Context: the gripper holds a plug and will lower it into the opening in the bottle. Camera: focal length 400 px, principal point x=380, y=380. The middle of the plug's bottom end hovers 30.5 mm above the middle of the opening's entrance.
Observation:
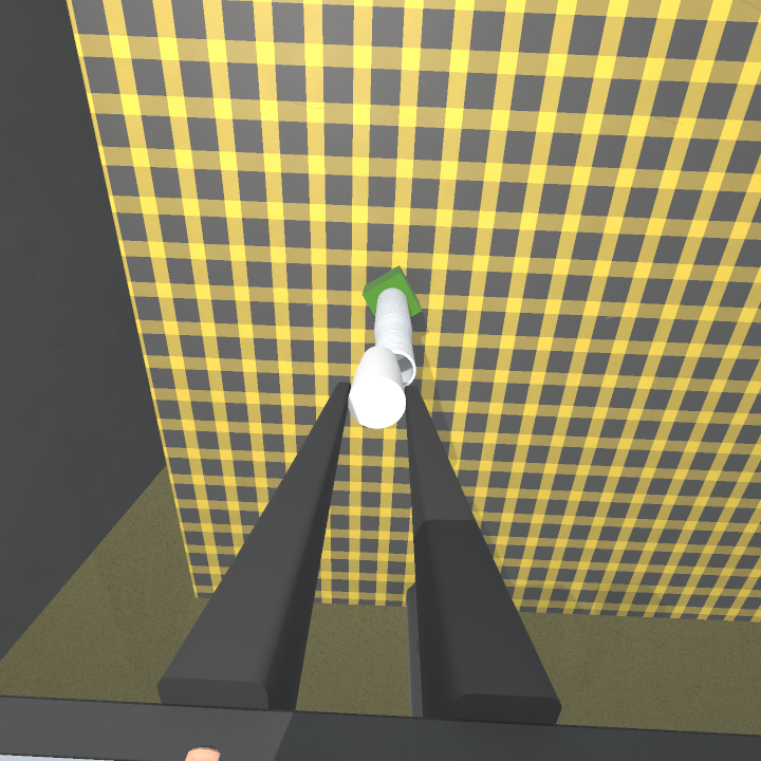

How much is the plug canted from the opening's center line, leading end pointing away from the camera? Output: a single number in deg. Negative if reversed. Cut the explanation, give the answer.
1
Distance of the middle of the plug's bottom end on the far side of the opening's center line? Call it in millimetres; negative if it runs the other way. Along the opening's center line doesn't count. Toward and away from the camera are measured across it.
-17.0
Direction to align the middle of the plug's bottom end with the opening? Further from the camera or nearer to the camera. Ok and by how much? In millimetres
17.0 mm further
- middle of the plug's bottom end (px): x=379, y=362
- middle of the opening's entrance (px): x=394, y=371
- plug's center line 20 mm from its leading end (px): x=378, y=378
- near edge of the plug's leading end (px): x=379, y=345
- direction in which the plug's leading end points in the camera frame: [0.02, -0.39, 0.92]
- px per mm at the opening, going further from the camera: 1.6
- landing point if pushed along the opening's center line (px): x=380, y=342
